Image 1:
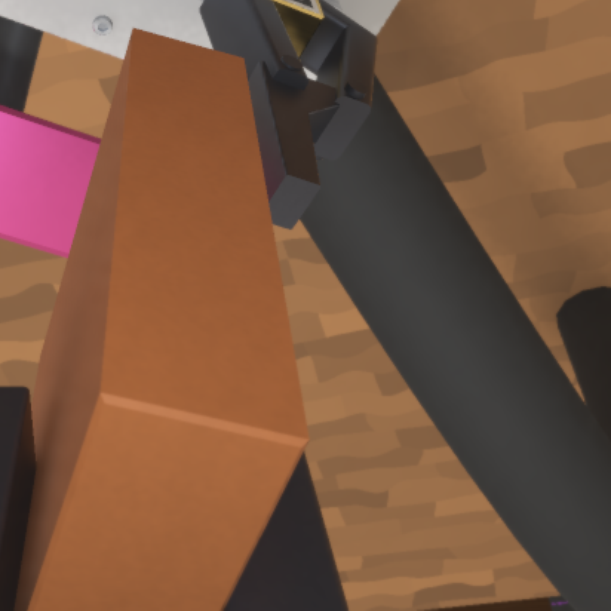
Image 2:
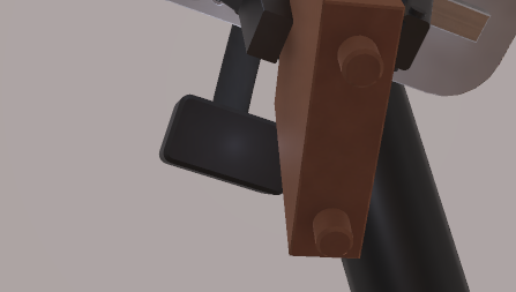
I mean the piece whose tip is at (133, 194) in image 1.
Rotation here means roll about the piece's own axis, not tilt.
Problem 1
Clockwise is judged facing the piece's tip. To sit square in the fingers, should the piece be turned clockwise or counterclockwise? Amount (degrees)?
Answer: clockwise, 16 deg
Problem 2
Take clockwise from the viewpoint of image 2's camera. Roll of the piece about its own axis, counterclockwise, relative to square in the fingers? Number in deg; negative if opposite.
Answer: 16
